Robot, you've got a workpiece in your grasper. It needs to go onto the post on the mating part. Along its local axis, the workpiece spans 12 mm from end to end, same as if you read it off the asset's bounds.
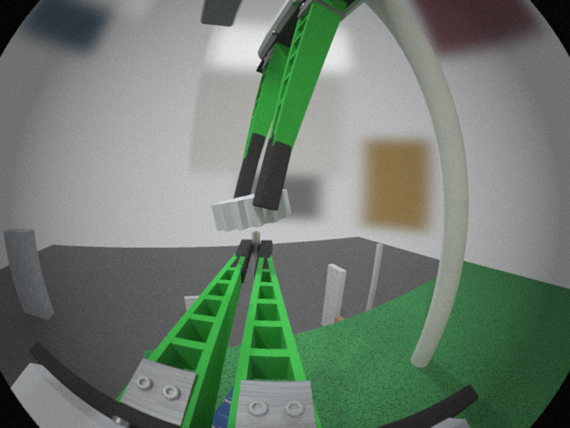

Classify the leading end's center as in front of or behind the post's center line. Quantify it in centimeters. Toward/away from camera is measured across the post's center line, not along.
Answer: Can't tell exactly from this view: somewhere between 4.6 cm in front and 3.2 cm in front. I'd look again from closer, or from another side.
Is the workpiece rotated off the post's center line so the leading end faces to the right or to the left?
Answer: right
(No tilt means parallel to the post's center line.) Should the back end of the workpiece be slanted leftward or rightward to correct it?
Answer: It should be slanted rightward.
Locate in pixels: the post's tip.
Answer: (256, 230)
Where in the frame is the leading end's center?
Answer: (253, 220)
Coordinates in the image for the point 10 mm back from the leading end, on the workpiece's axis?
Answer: (249, 200)
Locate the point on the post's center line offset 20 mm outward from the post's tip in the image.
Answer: (256, 200)
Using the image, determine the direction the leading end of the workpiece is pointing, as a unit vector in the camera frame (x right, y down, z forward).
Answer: [0.18, 0.97, 0.16]
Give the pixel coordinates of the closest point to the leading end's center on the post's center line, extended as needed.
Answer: (256, 211)
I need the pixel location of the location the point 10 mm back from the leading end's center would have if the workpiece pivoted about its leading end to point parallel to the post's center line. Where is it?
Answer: (253, 199)
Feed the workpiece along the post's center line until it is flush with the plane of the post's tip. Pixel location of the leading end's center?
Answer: (253, 246)
